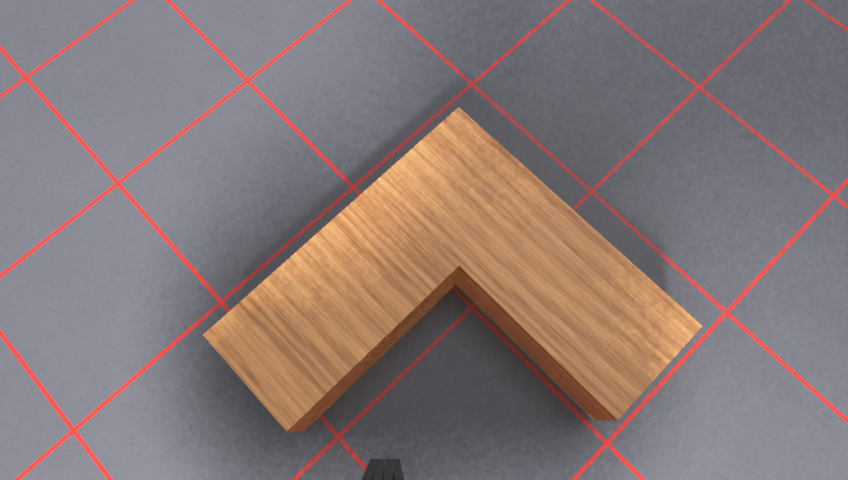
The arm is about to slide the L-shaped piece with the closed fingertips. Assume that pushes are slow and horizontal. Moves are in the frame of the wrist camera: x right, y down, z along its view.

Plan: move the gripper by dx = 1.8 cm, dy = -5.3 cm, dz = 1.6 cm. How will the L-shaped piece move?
It slides along with almost no turn.

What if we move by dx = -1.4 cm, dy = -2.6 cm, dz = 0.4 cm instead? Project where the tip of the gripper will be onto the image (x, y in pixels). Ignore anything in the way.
(324, 348)
